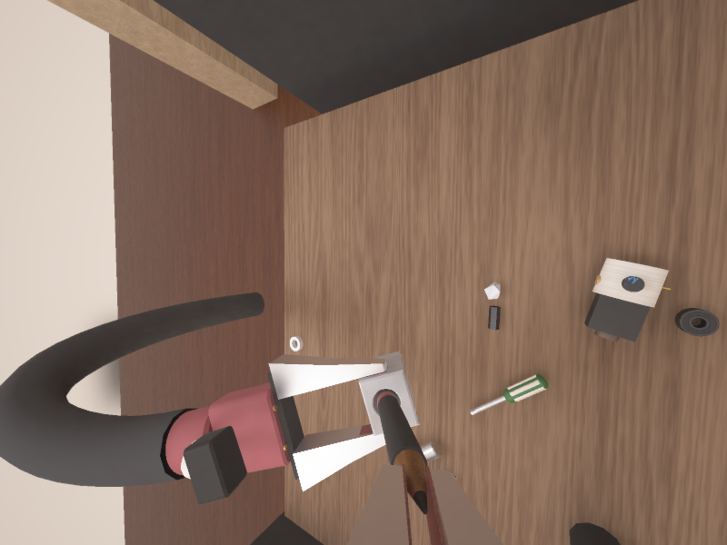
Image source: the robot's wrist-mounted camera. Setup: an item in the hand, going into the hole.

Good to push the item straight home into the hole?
Not yet. Tilt the item's tail end 5.8 degrees left and 8.7 degrees farther from the camera, pivoting on its leading end. Shift the item 11.2 mm farther from the camera. Then push it straight in.
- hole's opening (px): (386, 403)
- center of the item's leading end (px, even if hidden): (386, 401)
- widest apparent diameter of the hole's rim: 29 px
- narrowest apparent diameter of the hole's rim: 27 px
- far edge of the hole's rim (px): (386, 417)
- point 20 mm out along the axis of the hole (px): (386, 415)
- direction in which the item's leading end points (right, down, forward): [-0.01, 0.18, 0.98]
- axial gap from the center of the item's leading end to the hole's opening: 23.2 mm
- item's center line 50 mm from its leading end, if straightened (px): (386, 441)
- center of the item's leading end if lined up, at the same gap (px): (386, 417)
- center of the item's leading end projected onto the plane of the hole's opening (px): (387, 389)
